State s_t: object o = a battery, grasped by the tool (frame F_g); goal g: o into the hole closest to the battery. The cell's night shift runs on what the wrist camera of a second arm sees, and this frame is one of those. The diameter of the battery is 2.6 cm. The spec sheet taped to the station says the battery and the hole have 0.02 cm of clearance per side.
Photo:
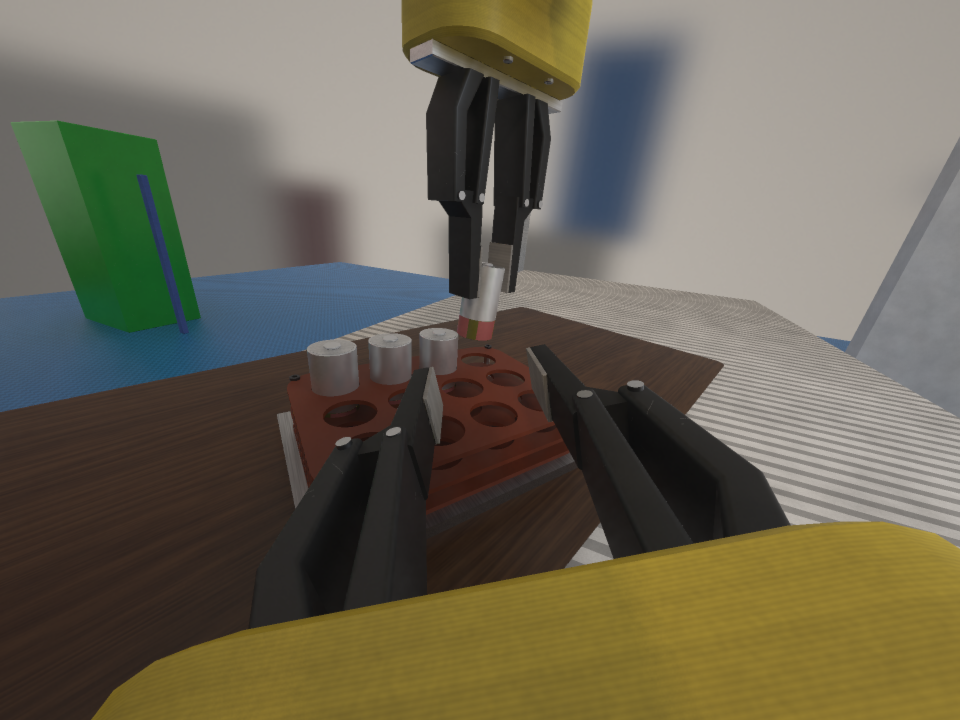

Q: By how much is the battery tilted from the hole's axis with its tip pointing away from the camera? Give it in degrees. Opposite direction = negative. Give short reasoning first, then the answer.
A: If it were straight, the battery would be seen about 71° from end-on
It's seen about 74° from end-on
Its rear end leans 74 - 71 = 3° farther from the camera, so its tip points closer to the camera
Final answer: -3
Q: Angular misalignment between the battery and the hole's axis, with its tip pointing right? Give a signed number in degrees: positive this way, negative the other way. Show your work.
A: Tip at [474, 335]
50 mm back along its center line: [486, 264]
If it were straight, that would be at [479, 264]
The difference has a component of 6.6 px right
At about 1.48 px/mm, that's 6.6 / 1.48 = 4.5 mm
Its rear end leans asin(4.5 / 50) = 5° that way, so its tip points left
Final answer: -5
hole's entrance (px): [478, 359]
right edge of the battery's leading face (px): [491, 337]
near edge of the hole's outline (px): [477, 366]
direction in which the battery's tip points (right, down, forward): [-0.17, 0.92, 0.34]
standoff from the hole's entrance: 19.4 mm
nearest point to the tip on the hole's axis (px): [480, 335]
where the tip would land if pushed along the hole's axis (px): [472, 359]
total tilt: 6°
